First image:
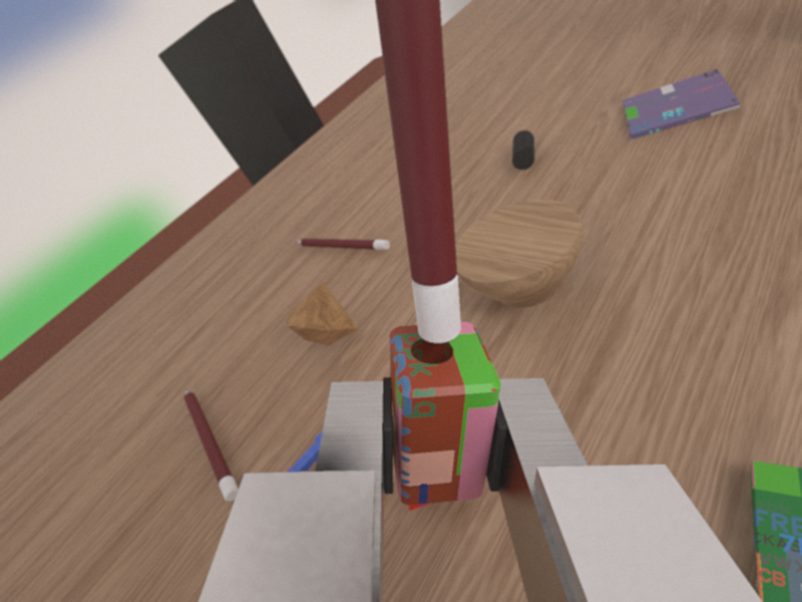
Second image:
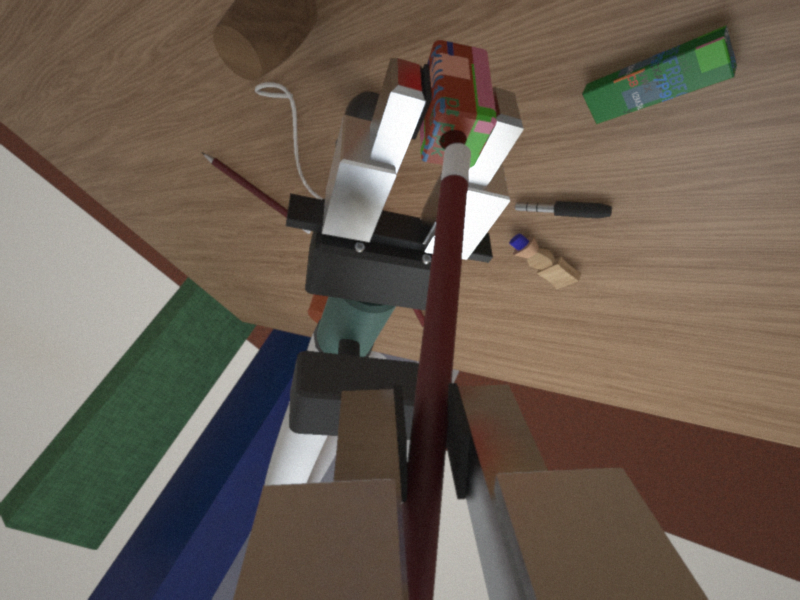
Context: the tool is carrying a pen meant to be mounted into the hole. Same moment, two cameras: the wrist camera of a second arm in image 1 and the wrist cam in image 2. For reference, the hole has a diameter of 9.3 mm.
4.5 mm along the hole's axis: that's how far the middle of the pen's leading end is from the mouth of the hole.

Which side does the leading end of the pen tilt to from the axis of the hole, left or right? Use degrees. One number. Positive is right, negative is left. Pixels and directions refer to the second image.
+8
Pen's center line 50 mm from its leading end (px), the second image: [444, 280]
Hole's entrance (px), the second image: [452, 140]
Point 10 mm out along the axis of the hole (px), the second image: [454, 163]
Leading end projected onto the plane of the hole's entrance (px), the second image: [457, 141]
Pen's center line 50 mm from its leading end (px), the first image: [413, 63]
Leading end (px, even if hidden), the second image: [457, 151]
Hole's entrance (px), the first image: [432, 350]
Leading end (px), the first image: [439, 332]
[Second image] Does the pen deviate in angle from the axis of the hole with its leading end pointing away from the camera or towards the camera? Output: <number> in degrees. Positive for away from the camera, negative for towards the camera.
+2
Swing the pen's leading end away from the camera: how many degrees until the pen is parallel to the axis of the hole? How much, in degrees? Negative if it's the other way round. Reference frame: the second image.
-2
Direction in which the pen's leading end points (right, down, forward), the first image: [0.13, 0.82, 0.56]
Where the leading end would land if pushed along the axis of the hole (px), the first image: [438, 349]
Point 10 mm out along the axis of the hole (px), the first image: [434, 311]
